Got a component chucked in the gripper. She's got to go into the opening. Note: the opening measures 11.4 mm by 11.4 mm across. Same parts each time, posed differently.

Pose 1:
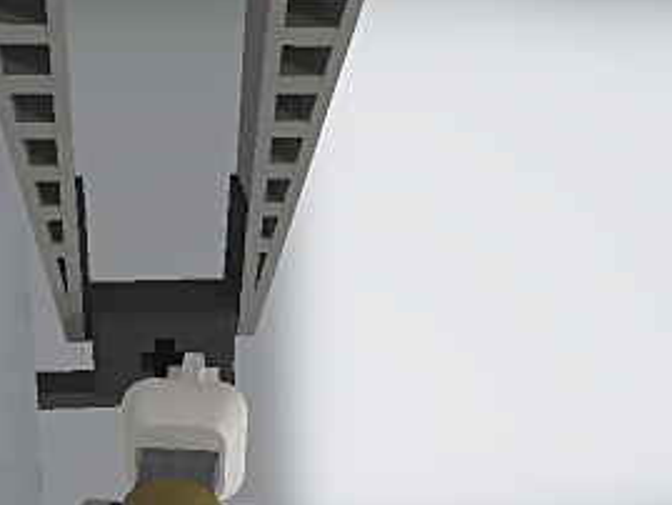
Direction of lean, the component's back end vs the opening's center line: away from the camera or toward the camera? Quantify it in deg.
3° toward
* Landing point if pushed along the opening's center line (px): (181, 327)

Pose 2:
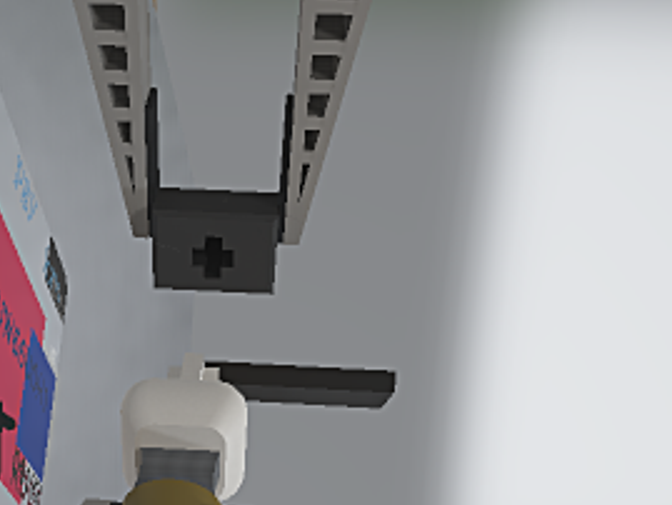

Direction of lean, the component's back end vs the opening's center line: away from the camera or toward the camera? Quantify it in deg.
0°
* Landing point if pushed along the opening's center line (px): (212, 257)

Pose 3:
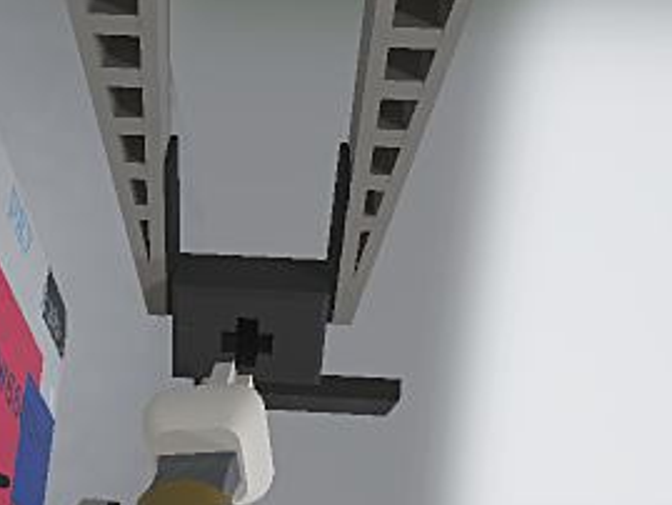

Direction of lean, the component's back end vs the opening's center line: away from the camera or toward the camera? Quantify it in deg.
1° toward
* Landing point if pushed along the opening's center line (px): (230, 363)

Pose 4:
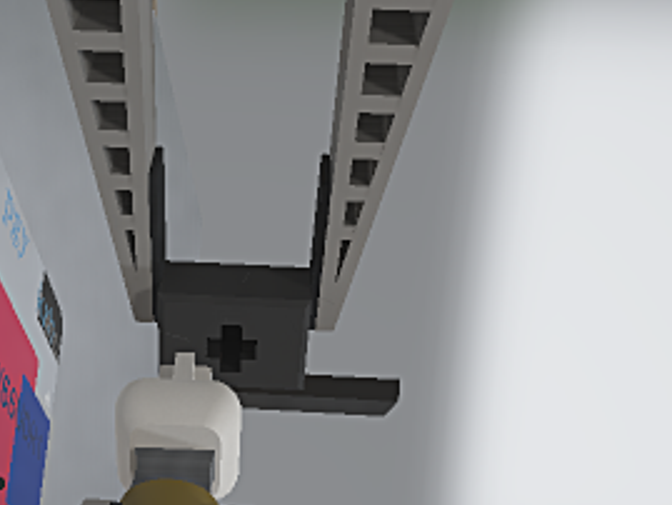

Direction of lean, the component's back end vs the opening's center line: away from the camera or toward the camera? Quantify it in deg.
0°
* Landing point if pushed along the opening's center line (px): (190, 347)

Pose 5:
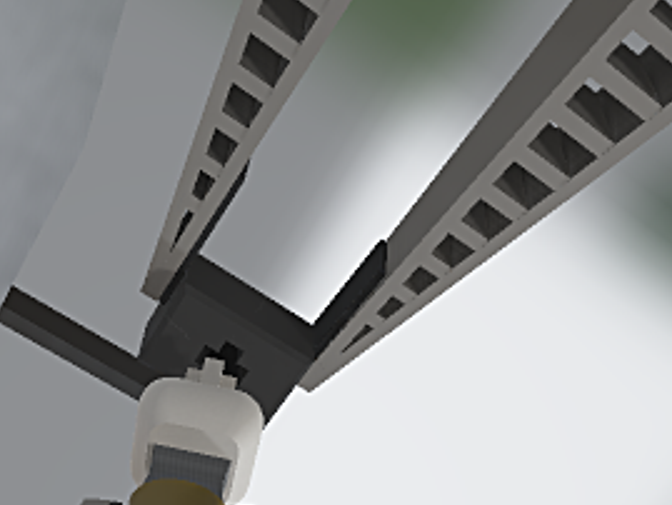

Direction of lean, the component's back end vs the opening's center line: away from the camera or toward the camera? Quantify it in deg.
1° toward
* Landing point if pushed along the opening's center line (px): (213, 360)

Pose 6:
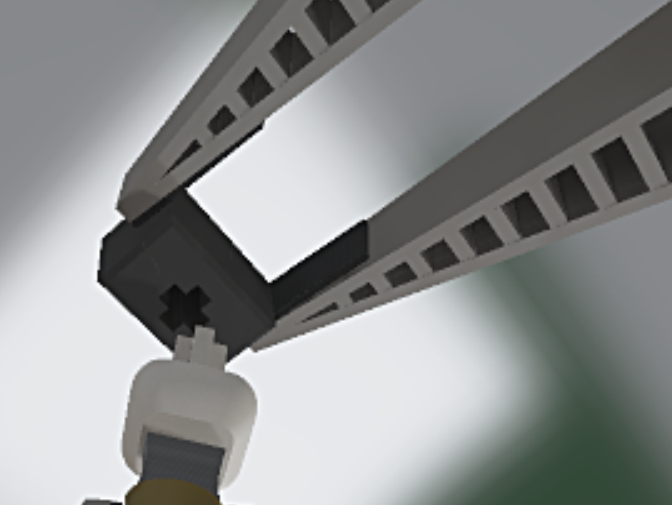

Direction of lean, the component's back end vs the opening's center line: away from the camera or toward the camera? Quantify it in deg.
0°
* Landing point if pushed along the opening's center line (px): (199, 323)

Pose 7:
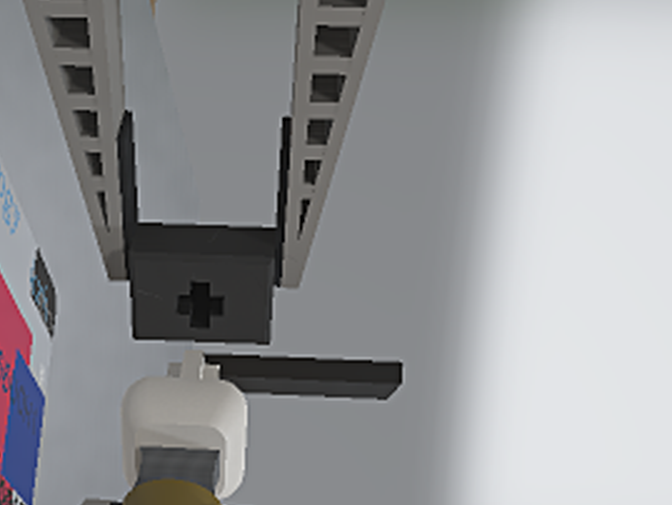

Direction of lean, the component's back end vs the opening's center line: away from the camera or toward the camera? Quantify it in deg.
0°
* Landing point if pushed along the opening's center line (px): (203, 314)

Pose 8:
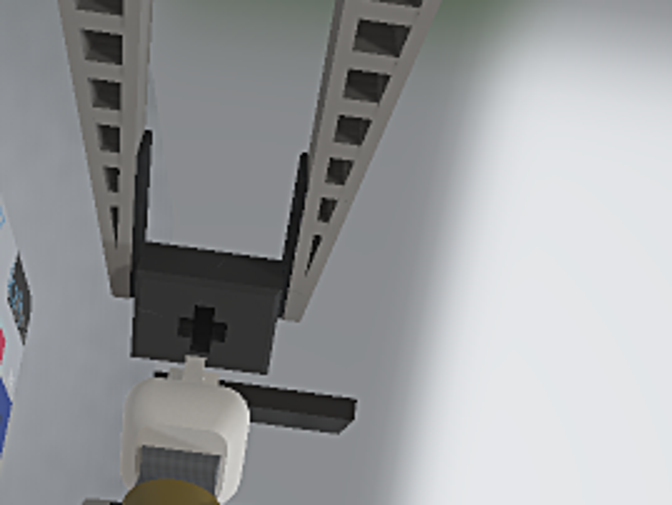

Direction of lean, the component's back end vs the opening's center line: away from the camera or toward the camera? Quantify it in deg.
0°
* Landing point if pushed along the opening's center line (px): (201, 330)
